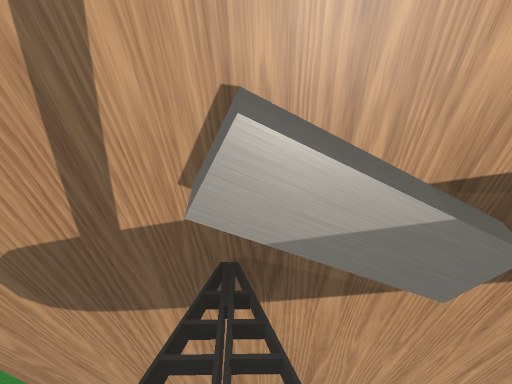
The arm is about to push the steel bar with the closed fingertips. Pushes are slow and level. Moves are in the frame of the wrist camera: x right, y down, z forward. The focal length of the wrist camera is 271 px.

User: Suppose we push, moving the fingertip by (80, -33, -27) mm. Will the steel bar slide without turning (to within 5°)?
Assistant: No
